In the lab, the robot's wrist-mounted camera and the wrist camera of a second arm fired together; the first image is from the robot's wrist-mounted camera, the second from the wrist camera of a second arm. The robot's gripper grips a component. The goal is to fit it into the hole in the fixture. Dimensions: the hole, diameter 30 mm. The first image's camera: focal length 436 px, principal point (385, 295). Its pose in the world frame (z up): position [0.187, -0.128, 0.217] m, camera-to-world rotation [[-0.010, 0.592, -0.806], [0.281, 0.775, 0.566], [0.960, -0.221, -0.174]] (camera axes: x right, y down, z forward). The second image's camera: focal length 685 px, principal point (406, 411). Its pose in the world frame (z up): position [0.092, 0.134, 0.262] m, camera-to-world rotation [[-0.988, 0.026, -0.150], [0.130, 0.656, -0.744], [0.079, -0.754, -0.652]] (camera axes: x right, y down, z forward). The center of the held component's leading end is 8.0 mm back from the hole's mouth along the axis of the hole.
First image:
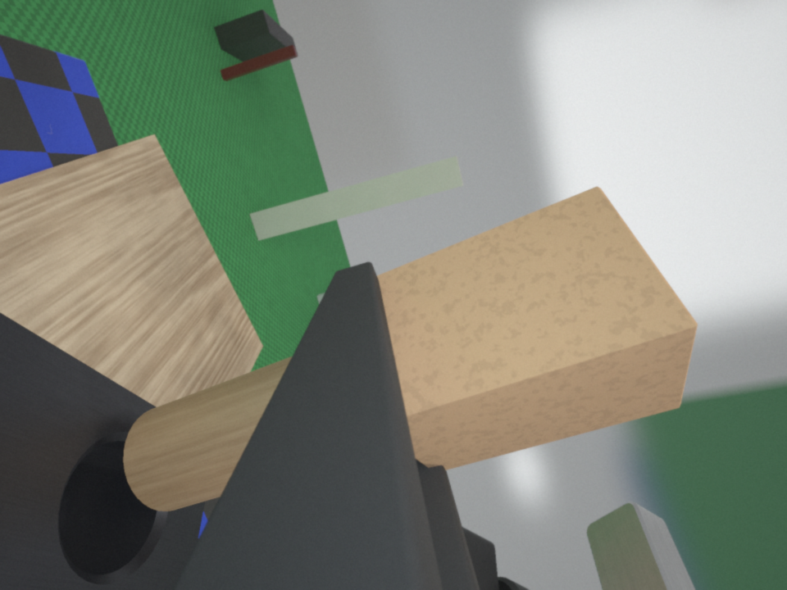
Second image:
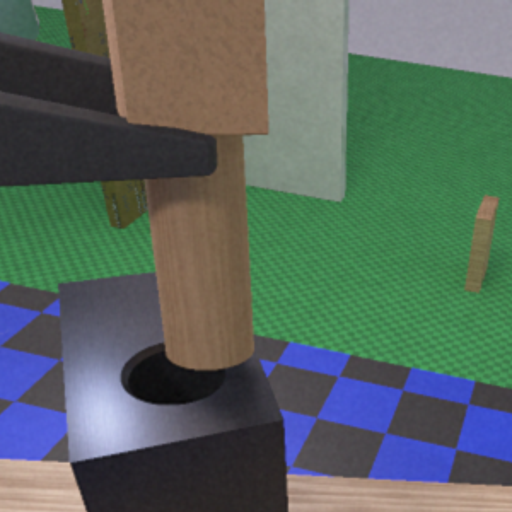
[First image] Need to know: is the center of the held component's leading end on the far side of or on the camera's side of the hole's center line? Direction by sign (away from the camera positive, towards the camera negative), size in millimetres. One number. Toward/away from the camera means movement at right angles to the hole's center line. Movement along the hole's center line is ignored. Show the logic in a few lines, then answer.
The first image: leading end at (168, 456), hole at (122, 502)
The second image: leading end at (210, 349), hole at (176, 371)
Let g be the gap along the axis, d the offset away from the first image's camera, and s the offset downward in the first image
s ≈ -9.2 mm
In the first image it looks 10.0 mm out along the axis: 0.73 g + 0.68 d + 0.03 s = 10.0
In the second image it looks 5.1 mm out along the axis: 0.8 g - 0.55 d - 0.25 s = 5.1
Solving: g = 8.0 mm, d = 6.5 mm
So: 6.5
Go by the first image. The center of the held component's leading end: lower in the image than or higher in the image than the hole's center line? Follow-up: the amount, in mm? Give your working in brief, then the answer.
Leading end at (168, 456), hole at (122, 502)
Gap along the axis ≈ 8.0 mm
Pushed straight in, it lands at (142, 461)
Its miss has a component of 38.0 px up in the image
Scale that way ≈ 4.15 px/mm
Offset = 38.0 / 4.15 = 9.2 mm
So: 9.2 mm higher
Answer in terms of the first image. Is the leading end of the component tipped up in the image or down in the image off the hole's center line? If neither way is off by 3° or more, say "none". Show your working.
Leading end at (168, 456)
50 mm back along its center line: (332, 401)
If it were straight, that would be at (346, 424)
The difference has a component of 23.3 px up in the image
At about 4.29 px/mm, that's 23.3 / 4.29 = 5.4 mm
Its tail end leans asin(5.4 / 50) = 6° that way, so its leading end points down in the image
So: Down
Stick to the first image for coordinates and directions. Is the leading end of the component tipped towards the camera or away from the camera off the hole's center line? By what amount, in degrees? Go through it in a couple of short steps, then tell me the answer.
If it were straight, the component would be seen about 51° from end-on
It's seen about 45° from end-on
Its tail end leans 51 - 45 = 6° towards the camera, so its leading end points away from the camera
So: 6° away
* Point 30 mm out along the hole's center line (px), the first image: (231, 484)
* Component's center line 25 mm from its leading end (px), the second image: (204, 273)
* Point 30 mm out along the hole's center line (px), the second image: (162, 288)
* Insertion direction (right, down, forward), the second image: [-0.08, 0.75, 0.65]
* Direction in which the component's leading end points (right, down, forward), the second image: [-0.07, 0.85, 0.52]
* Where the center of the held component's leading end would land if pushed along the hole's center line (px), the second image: (213, 369)
